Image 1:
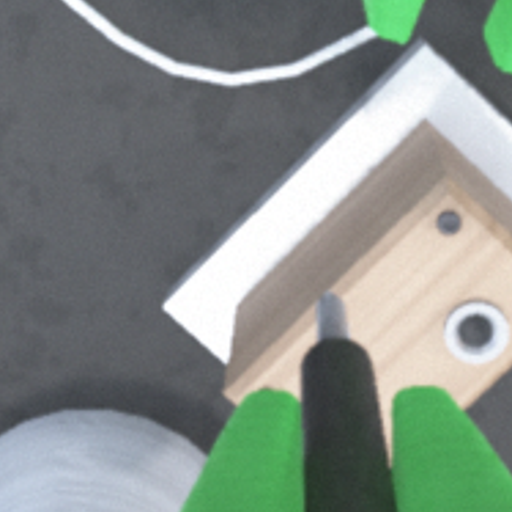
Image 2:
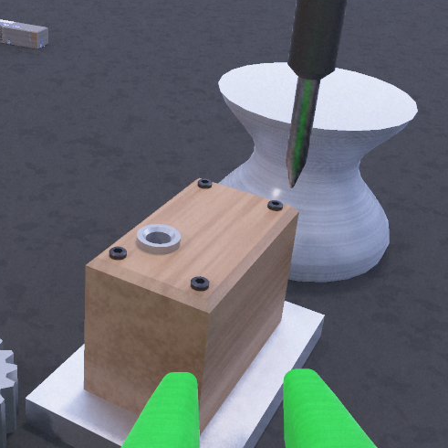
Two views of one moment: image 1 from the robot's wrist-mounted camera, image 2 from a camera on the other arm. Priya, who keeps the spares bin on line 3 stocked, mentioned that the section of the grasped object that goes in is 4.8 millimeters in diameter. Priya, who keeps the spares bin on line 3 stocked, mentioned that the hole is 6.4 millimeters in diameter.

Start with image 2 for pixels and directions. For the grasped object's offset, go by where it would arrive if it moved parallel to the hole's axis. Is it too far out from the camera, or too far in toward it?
Too far in toward the camera, 5.2 mm.
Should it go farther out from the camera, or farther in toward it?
Farther out from the camera, 5.2 mm.
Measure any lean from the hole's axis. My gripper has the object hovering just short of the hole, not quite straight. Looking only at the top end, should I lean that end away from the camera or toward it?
Away from the camera.
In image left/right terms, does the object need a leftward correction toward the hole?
Yes
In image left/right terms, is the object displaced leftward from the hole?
No
